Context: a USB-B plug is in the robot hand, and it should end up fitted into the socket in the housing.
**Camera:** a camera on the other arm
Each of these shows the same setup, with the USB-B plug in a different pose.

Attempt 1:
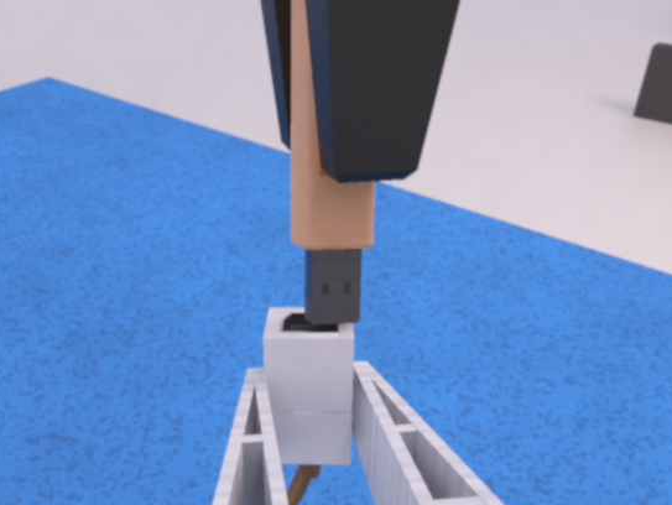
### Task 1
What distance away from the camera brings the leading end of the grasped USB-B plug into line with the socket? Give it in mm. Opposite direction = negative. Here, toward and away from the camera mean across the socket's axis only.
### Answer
0.9

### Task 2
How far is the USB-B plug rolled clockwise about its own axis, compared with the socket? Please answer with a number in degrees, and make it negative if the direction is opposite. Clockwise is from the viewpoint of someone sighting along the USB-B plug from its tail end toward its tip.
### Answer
-16.2

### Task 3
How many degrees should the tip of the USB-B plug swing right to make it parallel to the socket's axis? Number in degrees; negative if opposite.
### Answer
0.5

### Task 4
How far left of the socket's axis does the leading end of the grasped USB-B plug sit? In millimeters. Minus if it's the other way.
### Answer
-3.3

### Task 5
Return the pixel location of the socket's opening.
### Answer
(309, 322)

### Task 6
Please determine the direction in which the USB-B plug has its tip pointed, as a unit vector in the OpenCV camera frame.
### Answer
[0.00, 0.96, 0.27]

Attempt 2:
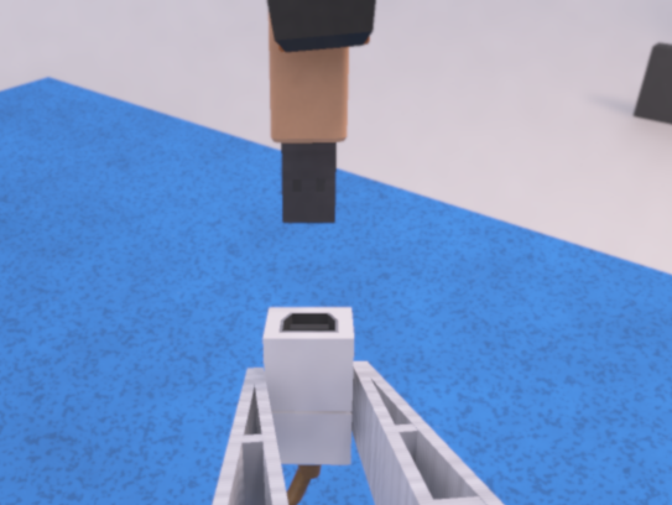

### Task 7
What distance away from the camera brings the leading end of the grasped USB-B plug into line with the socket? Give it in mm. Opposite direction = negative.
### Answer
0.0

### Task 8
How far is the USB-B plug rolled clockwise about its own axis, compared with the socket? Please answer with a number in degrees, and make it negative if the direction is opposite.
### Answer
0.0

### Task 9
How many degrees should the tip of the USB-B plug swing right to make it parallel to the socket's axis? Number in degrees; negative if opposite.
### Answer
0.2

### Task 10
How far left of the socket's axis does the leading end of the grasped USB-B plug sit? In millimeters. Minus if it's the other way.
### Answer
0.0

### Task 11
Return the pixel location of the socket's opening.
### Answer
(309, 322)

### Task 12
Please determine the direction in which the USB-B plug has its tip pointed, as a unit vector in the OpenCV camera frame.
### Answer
[0.02, 0.90, 0.44]

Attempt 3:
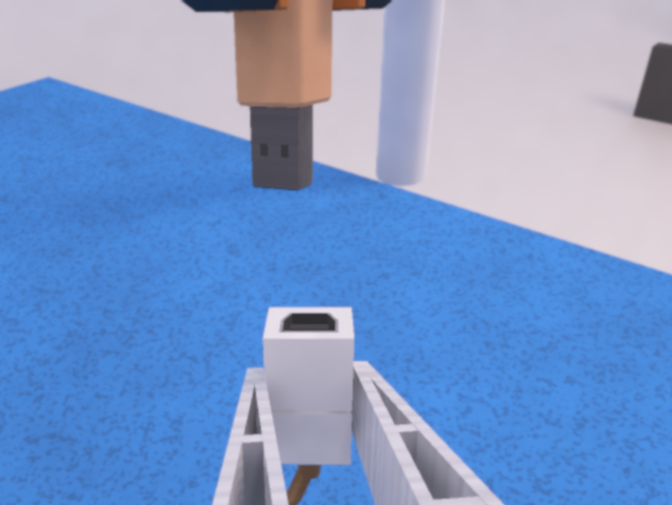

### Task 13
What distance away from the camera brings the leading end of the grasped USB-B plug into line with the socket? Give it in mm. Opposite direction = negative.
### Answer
-2.5

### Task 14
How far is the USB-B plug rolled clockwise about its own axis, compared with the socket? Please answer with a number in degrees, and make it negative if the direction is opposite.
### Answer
25.1

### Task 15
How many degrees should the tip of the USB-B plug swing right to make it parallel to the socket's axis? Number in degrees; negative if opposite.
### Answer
0.0

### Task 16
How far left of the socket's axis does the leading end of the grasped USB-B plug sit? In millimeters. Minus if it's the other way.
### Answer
3.5

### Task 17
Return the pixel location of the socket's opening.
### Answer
(309, 322)

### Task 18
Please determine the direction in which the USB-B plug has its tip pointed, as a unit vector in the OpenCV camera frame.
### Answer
[0.02, 0.90, 0.44]

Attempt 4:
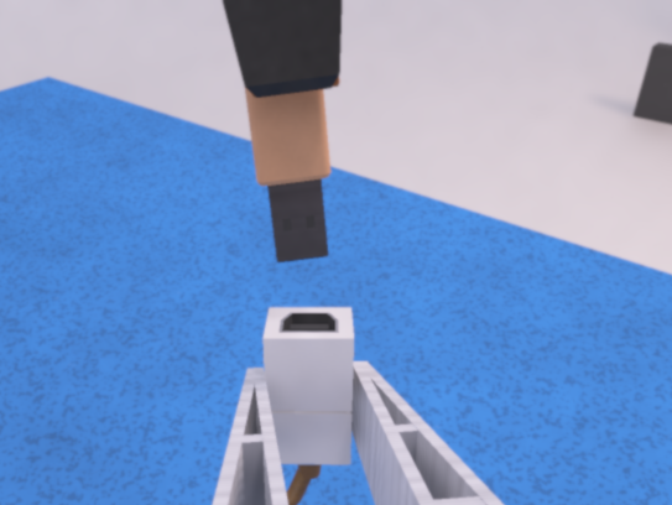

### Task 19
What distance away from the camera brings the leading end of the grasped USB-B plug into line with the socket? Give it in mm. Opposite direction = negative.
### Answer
0.6

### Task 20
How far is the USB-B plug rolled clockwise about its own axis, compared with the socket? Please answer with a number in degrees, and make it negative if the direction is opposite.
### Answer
-5.1

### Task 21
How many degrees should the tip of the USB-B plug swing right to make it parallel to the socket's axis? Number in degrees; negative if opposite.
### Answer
-5.9

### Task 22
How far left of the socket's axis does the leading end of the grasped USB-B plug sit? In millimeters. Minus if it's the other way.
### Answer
1.2

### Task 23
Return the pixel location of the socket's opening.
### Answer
(309, 322)

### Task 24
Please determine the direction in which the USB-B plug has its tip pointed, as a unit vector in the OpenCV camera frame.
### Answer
[0.12, 0.91, 0.39]

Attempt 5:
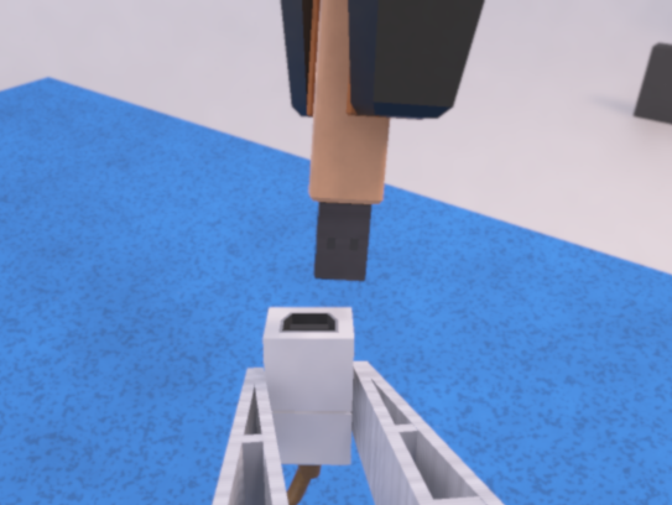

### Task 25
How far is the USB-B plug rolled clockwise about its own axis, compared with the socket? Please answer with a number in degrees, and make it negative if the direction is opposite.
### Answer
-2.6

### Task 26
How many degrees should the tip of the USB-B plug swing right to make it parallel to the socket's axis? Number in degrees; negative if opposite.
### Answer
3.5

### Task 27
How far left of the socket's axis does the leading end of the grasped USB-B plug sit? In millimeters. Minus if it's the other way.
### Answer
-4.7

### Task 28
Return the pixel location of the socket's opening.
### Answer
(309, 322)

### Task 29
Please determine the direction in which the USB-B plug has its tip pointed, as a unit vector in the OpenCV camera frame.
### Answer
[-0.05, 0.95, 0.31]

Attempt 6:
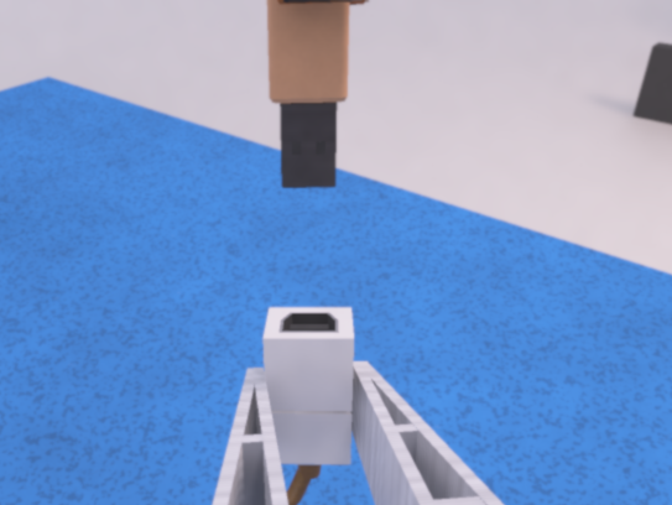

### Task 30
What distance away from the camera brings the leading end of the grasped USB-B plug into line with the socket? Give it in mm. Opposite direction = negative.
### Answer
0.0

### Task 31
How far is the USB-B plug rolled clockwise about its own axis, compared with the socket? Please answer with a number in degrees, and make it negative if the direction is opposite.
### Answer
0.0

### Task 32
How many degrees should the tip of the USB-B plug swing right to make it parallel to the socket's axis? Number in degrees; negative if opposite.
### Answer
0.0

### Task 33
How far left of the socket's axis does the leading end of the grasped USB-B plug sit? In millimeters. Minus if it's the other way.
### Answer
0.0

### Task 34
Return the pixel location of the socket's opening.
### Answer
(309, 322)

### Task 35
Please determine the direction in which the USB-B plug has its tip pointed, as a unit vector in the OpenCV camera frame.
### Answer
[0.02, 0.90, 0.44]

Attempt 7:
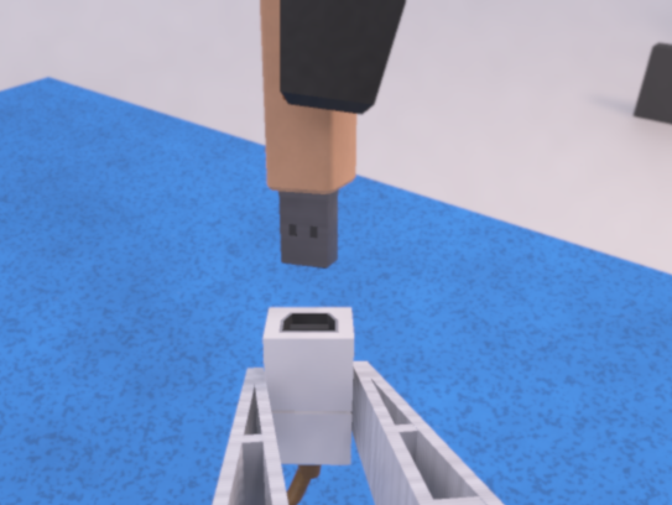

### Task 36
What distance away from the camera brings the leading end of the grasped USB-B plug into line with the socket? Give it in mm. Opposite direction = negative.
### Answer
-1.4

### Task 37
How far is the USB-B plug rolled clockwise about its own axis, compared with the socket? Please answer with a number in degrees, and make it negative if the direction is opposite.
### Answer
22.4

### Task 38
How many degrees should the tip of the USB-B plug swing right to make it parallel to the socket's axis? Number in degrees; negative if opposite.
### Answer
-0.7

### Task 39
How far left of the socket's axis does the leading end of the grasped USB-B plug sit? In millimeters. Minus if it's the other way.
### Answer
-0.6

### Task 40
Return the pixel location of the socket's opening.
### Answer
(309, 322)

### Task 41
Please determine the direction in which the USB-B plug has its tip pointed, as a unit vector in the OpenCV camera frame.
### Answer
[0.04, 0.89, 0.45]

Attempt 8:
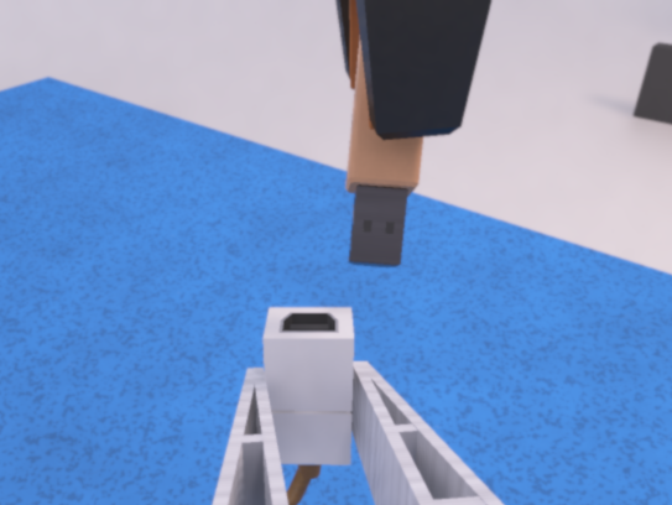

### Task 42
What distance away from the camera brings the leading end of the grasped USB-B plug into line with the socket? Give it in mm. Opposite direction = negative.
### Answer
-2.4

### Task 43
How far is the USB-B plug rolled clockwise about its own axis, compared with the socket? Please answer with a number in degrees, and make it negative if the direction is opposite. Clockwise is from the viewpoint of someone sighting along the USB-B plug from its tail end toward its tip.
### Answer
-0.3

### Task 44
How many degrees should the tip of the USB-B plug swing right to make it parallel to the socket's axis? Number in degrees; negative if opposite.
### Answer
4.3

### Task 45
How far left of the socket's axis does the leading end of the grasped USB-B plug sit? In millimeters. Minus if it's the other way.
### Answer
-10.2

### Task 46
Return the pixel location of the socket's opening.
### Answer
(309, 322)

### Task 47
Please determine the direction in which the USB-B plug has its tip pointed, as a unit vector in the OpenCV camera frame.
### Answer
[-0.09, 0.99, 0.09]
